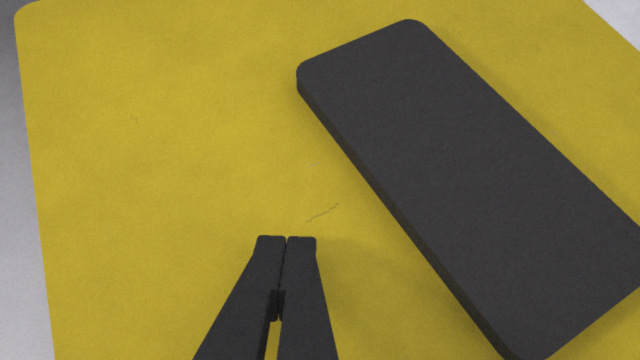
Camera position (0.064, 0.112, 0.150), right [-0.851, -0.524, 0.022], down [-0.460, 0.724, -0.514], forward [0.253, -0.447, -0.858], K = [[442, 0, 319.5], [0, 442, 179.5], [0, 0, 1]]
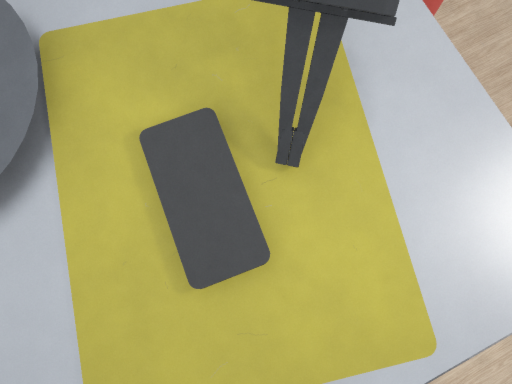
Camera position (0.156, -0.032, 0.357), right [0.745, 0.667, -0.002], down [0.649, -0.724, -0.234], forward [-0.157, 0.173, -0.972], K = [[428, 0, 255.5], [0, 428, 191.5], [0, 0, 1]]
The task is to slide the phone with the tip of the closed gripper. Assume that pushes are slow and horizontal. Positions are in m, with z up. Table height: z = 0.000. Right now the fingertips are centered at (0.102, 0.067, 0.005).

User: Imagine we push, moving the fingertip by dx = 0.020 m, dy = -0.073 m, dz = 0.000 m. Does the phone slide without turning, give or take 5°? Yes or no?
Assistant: No
